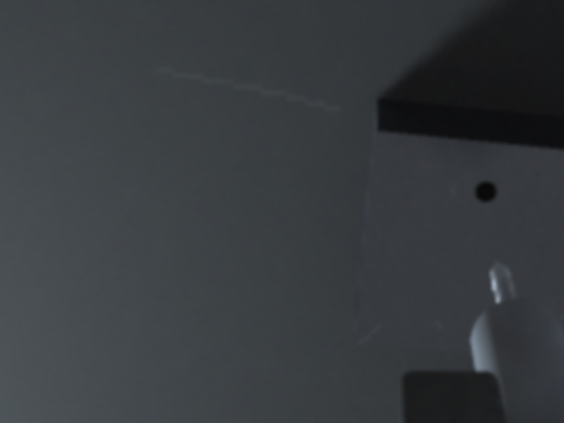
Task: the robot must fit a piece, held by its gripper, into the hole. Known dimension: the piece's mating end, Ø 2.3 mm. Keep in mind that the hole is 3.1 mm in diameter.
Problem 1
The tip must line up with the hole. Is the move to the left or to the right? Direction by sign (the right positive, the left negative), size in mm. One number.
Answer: 0.8
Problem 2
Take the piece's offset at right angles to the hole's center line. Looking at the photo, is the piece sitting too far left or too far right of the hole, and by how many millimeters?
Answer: Too far left, 0.8 mm
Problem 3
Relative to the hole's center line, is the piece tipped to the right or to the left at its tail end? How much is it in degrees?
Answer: Right, 0.4°
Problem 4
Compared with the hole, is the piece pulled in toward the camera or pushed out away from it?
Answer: Pushed out
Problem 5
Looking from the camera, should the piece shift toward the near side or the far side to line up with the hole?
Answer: Near side
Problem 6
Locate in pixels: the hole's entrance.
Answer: [486, 191]
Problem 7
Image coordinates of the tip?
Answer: [497, 262]
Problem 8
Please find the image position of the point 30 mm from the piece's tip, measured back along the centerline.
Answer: [526, 375]
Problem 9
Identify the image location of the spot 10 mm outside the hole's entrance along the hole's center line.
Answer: [492, 217]
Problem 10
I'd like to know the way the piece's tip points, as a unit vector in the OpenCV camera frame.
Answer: [-0.01, -0.32, 0.95]
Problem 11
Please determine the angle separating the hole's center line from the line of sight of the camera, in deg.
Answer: 19.9°
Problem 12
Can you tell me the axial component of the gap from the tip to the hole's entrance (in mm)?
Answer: 17.8 mm
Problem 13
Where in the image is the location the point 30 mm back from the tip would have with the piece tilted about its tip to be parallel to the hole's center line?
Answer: [524, 375]
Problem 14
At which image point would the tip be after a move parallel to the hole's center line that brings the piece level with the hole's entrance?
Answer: [485, 213]
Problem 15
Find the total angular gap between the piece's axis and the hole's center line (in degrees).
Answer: 0.4°
